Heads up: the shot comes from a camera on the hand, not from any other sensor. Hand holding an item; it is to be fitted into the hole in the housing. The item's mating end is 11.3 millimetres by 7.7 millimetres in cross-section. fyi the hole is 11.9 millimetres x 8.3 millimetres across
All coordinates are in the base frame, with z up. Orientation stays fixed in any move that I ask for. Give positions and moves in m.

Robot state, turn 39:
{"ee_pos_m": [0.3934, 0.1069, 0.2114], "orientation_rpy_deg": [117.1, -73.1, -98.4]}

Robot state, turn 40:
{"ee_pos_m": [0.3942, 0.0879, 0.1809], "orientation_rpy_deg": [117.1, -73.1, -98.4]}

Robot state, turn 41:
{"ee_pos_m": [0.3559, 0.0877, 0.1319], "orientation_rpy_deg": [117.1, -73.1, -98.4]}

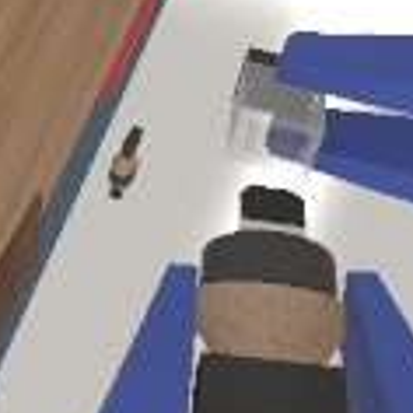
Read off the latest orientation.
[117.1, -73.1, -98.4]
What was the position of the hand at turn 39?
[0.3934, 0.1069, 0.2114]
